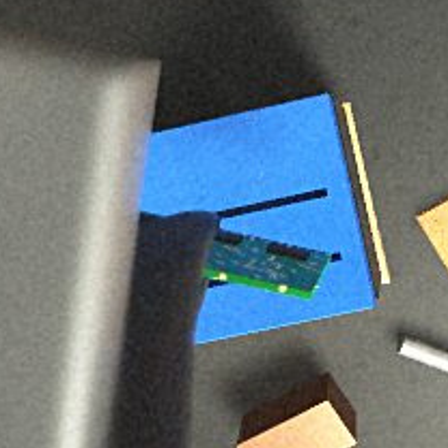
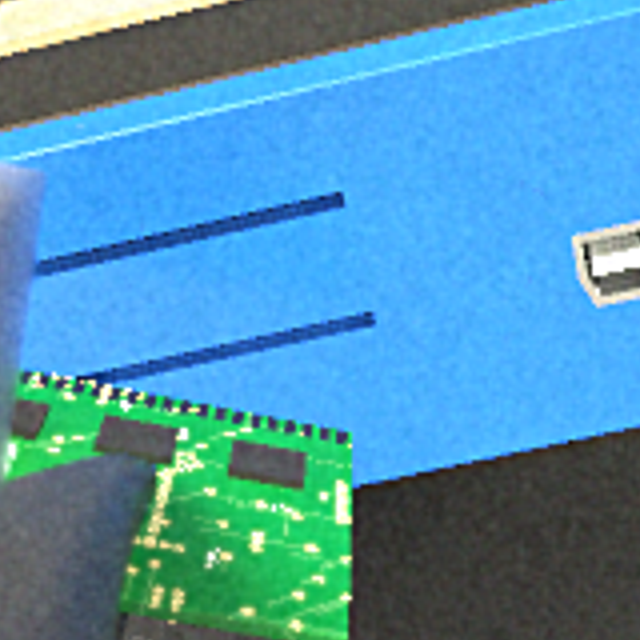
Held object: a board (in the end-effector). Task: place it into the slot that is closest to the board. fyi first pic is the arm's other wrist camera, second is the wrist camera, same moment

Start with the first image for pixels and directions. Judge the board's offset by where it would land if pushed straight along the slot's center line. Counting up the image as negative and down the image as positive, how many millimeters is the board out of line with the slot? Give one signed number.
+3.7 mm
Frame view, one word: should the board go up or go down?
up
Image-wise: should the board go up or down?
Up
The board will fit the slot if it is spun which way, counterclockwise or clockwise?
counterclockwise
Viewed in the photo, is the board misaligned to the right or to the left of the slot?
Right
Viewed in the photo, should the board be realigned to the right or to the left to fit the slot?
Left
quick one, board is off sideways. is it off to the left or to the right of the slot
to the right
